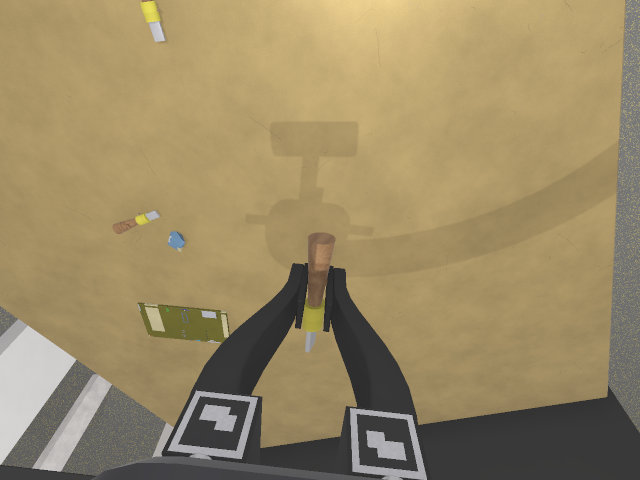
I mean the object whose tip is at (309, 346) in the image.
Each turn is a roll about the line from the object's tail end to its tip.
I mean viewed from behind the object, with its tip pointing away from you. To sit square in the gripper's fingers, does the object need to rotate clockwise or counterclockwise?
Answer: Counterclockwise
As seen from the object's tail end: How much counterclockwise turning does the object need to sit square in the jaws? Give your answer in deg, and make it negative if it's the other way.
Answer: +17
